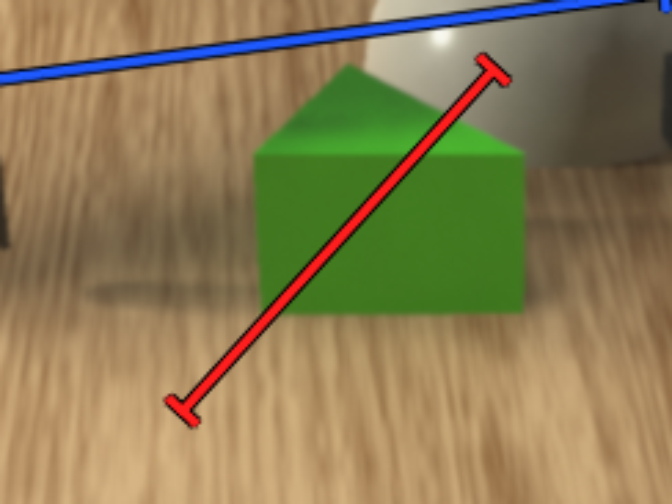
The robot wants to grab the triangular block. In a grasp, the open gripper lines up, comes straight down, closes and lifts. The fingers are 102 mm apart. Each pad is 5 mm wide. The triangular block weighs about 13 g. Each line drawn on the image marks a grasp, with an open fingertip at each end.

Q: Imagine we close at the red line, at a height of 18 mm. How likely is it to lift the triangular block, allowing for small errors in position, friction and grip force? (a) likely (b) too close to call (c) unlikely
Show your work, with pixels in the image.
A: Open fingertips: (182, 411) and (493, 69)
Way in: clear.
The fingers overlap it by 9 mm from their tips.
Width at the pads: 18 mm
Once gripped, the pads press on it about 25° from head-on.
Weight: about 13 g
Center of mass: (376, 203), 3 mm horizontally from the middle of where it's gripped
The pads can hold that.
Answer: a
